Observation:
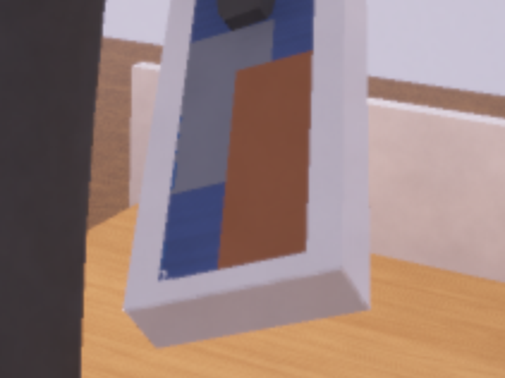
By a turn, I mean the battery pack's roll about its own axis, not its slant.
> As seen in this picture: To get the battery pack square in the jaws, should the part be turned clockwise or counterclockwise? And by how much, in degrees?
4° counterclockwise
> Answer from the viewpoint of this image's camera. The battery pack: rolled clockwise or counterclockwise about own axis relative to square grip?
clockwise
